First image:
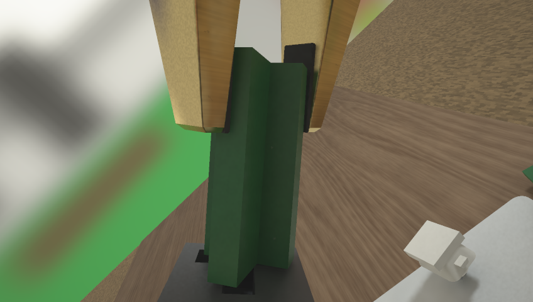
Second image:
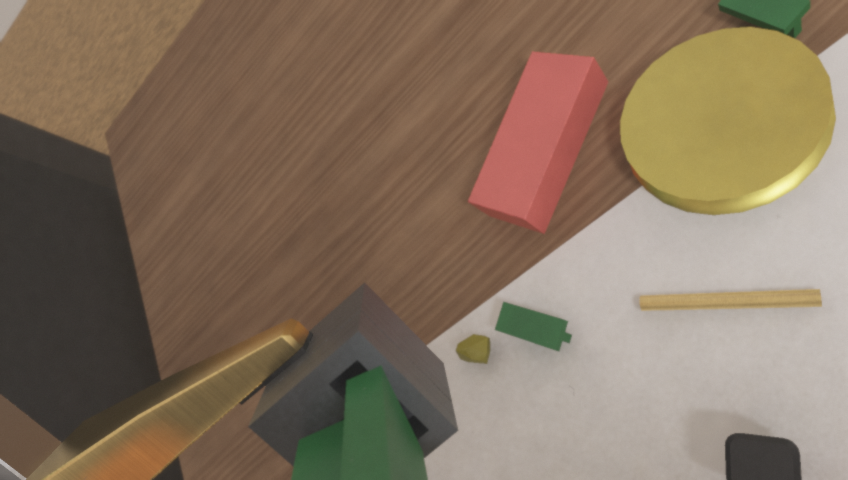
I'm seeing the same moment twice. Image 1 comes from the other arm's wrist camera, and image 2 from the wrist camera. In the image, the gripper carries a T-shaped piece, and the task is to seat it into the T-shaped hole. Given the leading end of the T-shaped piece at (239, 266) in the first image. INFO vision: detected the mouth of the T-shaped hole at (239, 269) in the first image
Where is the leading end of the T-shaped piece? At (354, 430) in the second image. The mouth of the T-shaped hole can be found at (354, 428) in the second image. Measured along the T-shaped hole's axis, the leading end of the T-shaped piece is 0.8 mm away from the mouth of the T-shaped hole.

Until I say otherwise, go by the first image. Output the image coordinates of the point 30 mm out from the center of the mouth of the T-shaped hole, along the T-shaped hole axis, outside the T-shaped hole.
(247, 136)
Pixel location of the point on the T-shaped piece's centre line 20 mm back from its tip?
(245, 177)
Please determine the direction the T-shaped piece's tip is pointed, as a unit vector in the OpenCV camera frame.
[-0.07, 1.00, 0.05]
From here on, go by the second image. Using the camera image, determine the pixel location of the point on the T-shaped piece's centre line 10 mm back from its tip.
(353, 461)
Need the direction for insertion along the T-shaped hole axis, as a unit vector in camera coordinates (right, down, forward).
[-0.06, -0.23, 0.97]
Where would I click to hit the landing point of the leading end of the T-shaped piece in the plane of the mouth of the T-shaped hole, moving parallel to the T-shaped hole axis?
(354, 428)
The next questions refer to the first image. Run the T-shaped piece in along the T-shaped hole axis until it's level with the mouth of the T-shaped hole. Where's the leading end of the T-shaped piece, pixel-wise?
(239, 269)
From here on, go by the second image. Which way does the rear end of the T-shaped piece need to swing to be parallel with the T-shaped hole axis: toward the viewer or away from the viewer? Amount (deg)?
2.2 deg away
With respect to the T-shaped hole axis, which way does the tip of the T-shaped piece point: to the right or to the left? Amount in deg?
2.4 deg left
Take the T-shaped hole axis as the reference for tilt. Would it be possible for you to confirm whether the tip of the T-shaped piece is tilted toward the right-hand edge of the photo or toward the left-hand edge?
It is tilted toward the left-hand edge.
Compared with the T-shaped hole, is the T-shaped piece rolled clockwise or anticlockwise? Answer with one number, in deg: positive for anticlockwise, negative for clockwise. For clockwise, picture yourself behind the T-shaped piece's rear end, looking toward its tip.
-18.7
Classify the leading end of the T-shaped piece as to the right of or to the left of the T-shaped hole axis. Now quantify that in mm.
0 mm
